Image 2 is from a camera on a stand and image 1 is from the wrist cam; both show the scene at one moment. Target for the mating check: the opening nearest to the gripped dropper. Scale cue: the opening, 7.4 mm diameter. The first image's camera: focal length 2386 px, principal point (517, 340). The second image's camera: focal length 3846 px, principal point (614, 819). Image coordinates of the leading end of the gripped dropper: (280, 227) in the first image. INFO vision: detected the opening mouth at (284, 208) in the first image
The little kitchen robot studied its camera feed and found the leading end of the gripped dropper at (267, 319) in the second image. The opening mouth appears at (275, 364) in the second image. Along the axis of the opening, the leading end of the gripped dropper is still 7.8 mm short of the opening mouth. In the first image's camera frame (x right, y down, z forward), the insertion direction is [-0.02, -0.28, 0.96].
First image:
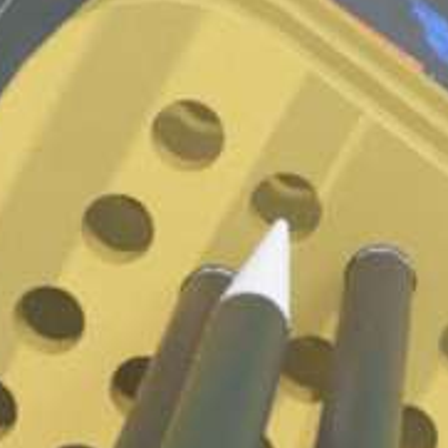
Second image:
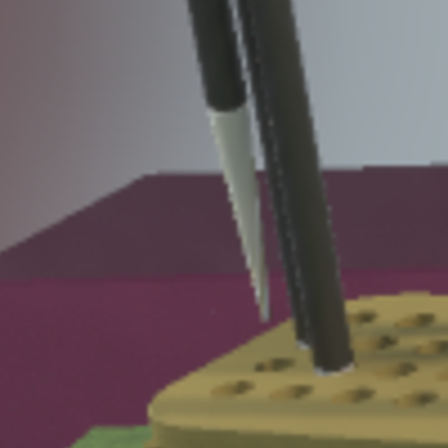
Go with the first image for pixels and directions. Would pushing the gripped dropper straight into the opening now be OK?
Yes. It's lined up and straight, so push it straight in.
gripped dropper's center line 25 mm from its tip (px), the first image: (259, 295)
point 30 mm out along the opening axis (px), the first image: (259, 287)
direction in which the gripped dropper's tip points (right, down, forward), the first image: [-0.02, -0.28, 0.96]
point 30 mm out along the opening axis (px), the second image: (242, 186)
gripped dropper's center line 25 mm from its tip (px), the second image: (239, 169)
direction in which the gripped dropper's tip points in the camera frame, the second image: [0.14, 0.90, 0.40]
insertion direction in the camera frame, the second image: [0.14, 0.90, 0.40]
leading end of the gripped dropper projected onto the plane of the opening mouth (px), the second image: (275, 364)
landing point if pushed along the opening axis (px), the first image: (286, 208)
